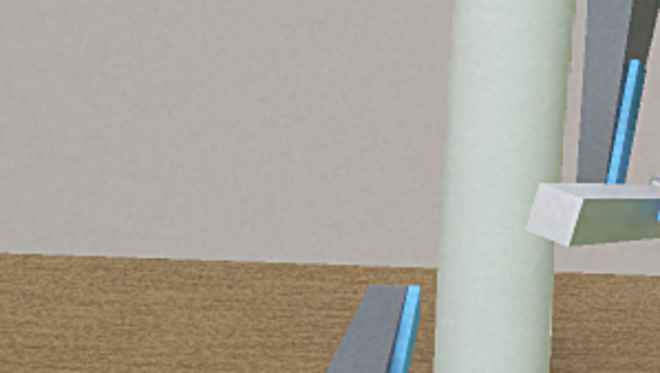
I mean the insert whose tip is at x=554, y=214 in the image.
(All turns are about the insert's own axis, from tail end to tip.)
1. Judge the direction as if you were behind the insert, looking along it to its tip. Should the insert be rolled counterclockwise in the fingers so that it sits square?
no
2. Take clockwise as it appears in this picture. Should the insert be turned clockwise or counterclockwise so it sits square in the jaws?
counterclockwise
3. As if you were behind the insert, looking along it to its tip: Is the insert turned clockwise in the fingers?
no
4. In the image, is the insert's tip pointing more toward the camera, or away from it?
toward
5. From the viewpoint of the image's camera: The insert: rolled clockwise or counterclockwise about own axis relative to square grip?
clockwise
